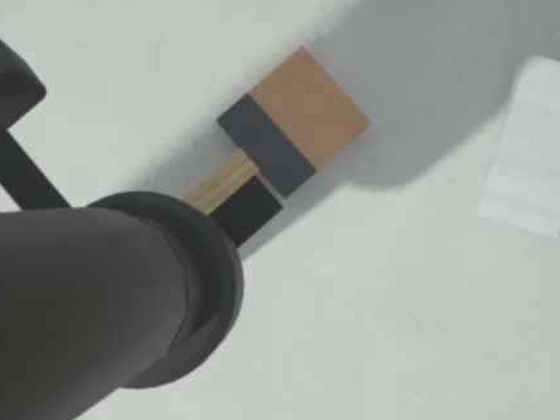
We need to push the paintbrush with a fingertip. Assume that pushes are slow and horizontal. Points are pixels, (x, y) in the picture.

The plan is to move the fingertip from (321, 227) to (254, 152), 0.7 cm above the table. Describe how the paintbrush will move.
It slides along with almost no turn.
